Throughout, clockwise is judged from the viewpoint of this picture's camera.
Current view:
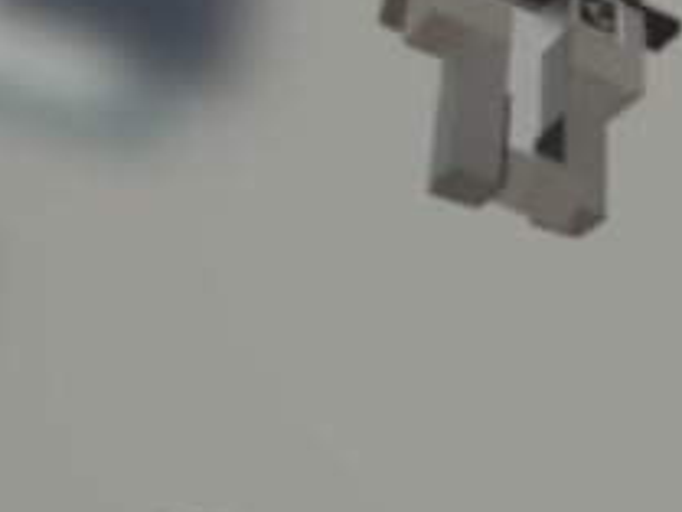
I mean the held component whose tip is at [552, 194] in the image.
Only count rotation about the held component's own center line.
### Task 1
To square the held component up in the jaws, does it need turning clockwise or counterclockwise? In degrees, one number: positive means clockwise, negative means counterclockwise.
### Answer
-5.4
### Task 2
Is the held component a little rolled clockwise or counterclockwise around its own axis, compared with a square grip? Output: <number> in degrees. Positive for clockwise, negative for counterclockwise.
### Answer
+5.4
